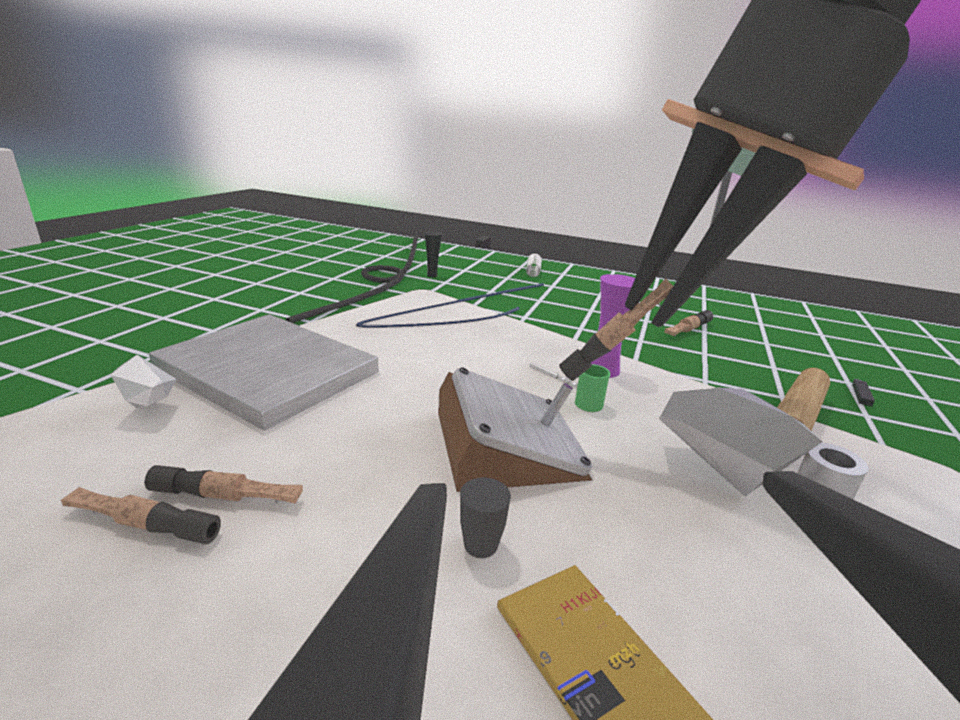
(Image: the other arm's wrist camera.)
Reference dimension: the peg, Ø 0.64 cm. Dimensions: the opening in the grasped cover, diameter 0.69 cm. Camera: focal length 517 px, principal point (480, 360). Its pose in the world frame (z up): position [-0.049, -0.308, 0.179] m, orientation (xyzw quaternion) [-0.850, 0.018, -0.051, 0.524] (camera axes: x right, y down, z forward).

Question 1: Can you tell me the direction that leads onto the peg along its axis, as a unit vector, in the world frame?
[-0.40, -0.05, -0.92]

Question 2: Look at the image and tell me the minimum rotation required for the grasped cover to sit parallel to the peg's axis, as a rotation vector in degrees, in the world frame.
[-6, -17, 3]

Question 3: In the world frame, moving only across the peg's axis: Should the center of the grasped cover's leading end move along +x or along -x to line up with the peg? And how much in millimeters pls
5.3 mm +x

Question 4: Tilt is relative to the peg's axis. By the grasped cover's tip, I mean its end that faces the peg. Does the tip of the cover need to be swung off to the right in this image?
Yes.

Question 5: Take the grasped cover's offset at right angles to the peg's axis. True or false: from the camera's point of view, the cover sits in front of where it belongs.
True

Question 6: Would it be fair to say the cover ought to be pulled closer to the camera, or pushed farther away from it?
pushed
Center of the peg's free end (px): (568, 386)
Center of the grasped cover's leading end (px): (566, 372)
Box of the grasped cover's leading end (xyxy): [558, 364, 573, 381]
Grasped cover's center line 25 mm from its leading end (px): (600, 343)
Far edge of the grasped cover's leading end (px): (567, 370)
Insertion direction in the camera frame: [-0.45, 0.83, 0.32]
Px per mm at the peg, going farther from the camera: 0.5
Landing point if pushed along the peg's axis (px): (559, 383)
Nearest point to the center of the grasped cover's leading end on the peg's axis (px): (574, 376)
